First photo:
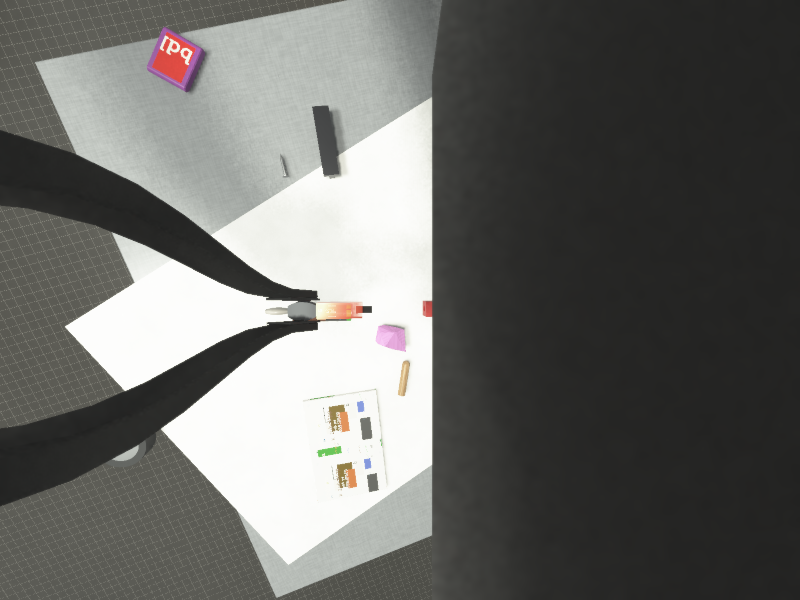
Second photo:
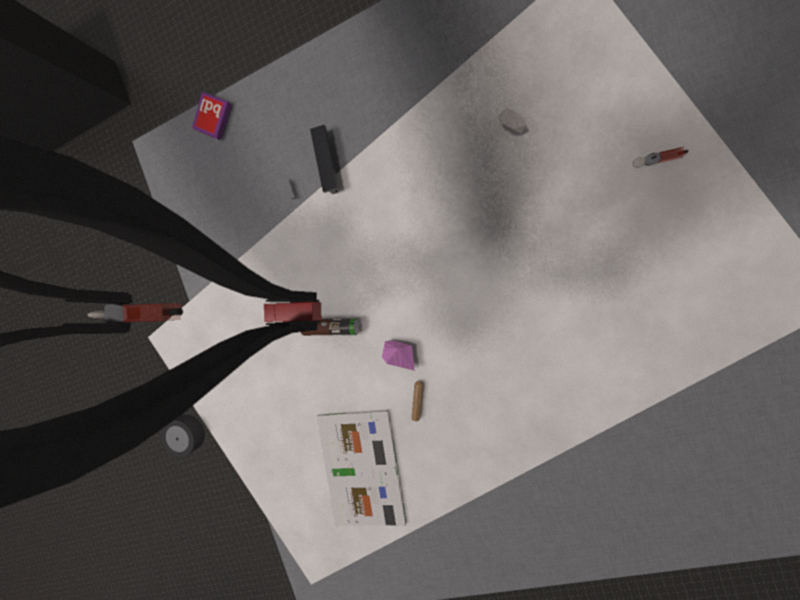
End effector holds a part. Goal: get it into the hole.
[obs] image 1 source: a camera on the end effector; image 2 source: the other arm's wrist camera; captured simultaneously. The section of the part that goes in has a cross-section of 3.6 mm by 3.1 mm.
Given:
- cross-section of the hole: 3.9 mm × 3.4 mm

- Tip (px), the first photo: (372, 309)
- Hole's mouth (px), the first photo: (424, 308)
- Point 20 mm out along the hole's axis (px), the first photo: (387, 309)
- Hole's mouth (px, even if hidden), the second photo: (269, 312)
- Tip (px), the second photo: (180, 311)
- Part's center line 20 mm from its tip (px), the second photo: (142, 312)
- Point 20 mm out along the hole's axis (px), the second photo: (232, 313)
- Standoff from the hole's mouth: 29.1 mm
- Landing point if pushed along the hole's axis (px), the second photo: (239, 309)
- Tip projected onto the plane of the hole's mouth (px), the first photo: (432, 308)
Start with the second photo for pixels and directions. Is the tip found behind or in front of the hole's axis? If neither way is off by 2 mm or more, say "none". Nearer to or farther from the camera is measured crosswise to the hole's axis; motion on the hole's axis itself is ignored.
In front
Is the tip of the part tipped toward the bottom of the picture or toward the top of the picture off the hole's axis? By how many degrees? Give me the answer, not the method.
0 deg
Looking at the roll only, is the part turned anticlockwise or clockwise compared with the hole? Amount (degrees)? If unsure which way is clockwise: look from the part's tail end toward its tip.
Can't tell exactly from this view: somewhere between 29 deg clockwise and 19 deg anticlockwise. A closer look or another angle would help.
